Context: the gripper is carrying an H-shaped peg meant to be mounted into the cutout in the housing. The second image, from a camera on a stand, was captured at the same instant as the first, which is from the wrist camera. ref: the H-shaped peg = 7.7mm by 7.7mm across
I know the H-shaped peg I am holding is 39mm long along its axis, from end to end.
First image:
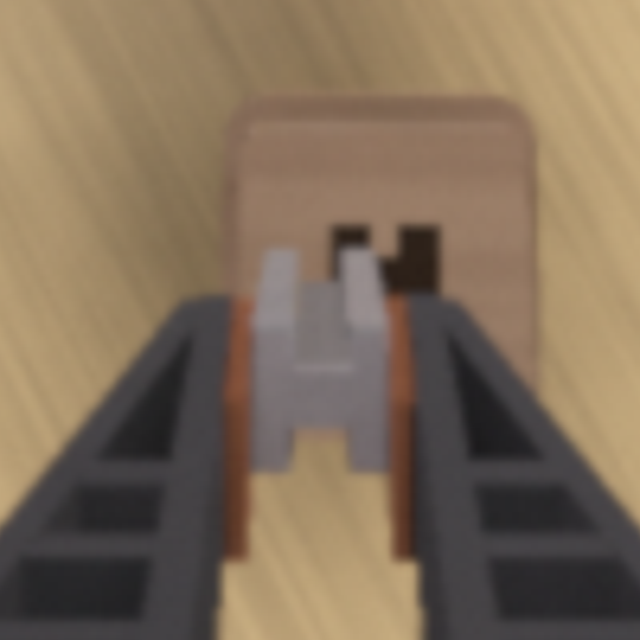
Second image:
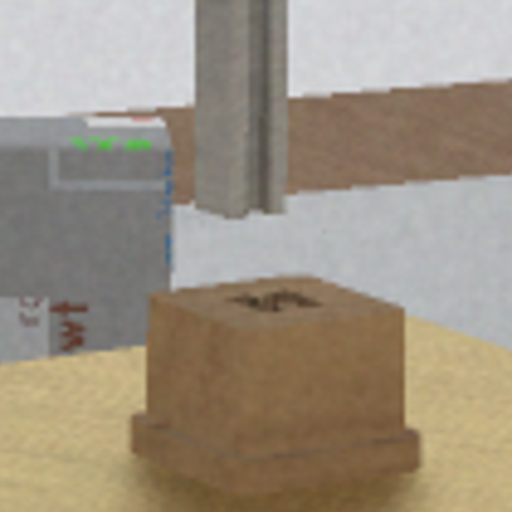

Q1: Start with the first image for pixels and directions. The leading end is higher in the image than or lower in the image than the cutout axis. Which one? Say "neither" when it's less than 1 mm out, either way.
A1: neither
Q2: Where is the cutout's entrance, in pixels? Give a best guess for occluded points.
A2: [385, 283]
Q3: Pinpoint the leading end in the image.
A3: [320, 304]
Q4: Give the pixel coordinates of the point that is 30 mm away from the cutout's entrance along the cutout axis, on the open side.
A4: [398, 341]
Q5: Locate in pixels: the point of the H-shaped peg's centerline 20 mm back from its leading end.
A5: [320, 346]
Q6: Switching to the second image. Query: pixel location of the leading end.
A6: [240, 211]
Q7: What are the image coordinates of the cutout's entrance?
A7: [275, 301]
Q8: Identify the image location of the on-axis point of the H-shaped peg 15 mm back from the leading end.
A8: [241, 83]
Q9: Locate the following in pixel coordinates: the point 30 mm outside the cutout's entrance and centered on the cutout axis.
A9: [277, 46]
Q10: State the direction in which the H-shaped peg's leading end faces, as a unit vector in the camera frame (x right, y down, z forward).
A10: [0.00, 1.00, 0.08]
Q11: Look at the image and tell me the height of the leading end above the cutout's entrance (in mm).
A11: 11
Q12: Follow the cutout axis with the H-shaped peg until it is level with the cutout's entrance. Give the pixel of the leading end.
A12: [239, 306]
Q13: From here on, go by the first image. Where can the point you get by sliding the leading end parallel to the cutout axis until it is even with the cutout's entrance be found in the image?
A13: [320, 284]
